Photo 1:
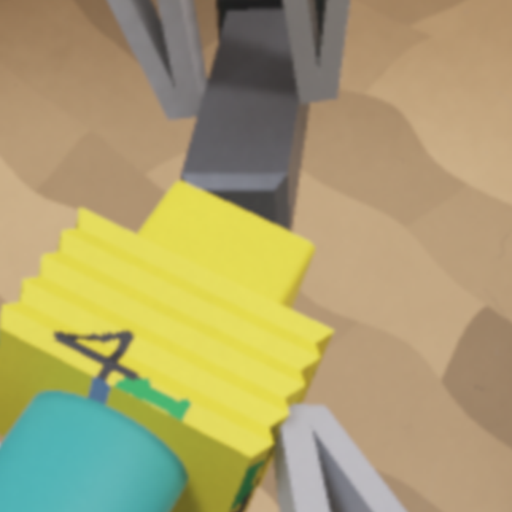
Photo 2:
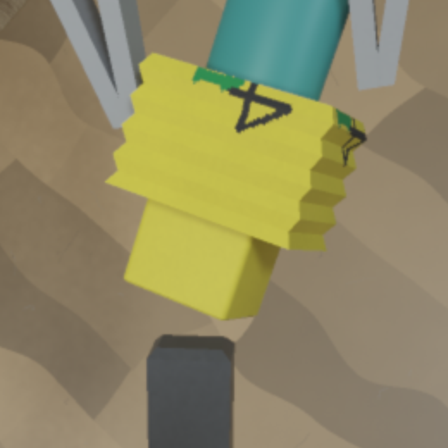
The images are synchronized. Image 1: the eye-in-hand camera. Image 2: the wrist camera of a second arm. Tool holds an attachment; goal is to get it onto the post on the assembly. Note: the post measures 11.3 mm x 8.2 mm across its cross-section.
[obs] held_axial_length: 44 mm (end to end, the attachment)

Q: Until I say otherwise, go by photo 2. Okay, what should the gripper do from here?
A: Tilt the attachment's rear end 18° left and 6° toward the camera, pivoting on its leading end. Twist it 20° counterclockwise, as seen from its rear end. Shift the attachment 1.4 mm toward the camera. Then guide it straight on.
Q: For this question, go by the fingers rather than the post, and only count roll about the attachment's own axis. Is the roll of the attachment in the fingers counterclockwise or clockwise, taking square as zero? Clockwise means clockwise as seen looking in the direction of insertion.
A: clockwise
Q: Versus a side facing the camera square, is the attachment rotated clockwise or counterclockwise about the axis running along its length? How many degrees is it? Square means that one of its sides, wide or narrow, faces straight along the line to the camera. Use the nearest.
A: clockwise, 22°
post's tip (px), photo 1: (234,213)
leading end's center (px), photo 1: (232,252)
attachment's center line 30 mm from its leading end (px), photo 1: (102,451)
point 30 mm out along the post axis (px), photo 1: (199,380)
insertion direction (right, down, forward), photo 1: [0.21, -0.51, 0.83]
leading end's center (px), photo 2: (190,298)
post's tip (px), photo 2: (191,341)
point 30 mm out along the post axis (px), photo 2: (191,114)
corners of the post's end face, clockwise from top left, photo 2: (162,334), (225,336), (222,349), (156,347)
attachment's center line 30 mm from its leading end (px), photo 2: (263,77)
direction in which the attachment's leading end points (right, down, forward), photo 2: [-0.30, 0.92, 0.26]
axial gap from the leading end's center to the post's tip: 5.7 mm
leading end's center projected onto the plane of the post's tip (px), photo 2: (190,338)
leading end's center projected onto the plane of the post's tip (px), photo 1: (237,224)
